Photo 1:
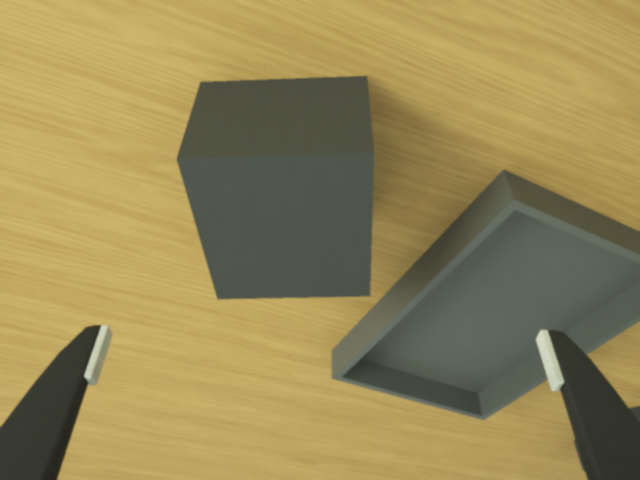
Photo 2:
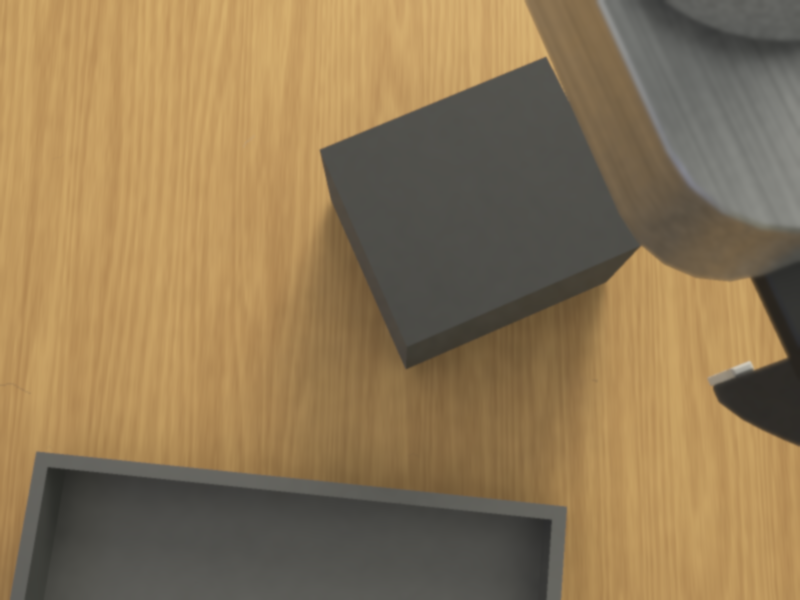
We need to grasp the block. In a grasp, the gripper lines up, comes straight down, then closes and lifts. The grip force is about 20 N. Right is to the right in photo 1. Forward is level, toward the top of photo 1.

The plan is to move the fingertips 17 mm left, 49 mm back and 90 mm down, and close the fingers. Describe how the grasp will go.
It's held firmly, and lifts cleanly.
